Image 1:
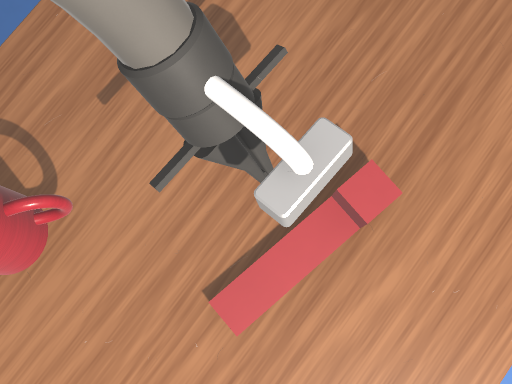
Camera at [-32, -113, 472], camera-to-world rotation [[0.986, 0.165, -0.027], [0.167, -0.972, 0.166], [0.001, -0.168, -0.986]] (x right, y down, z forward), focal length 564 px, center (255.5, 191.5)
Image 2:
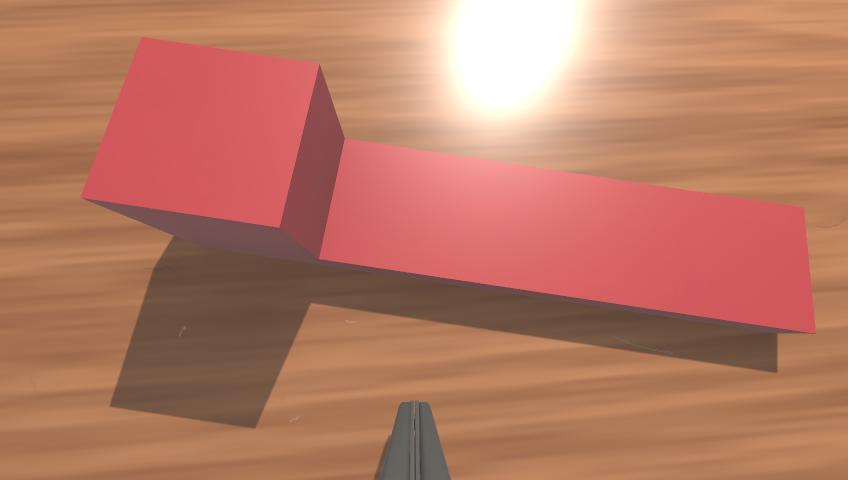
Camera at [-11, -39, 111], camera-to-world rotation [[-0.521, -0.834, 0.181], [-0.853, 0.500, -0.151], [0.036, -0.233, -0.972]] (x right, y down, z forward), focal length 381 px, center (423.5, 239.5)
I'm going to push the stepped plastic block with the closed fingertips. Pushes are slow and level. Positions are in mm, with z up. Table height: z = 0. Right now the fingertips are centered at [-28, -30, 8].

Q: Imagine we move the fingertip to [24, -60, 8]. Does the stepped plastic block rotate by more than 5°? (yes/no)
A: no

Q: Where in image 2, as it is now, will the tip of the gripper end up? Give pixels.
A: [409, 185]

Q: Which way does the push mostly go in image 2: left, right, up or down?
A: up

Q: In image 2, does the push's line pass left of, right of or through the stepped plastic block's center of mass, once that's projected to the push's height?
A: Through it

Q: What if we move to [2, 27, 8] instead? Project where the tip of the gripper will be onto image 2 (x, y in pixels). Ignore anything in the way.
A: [146, 429]
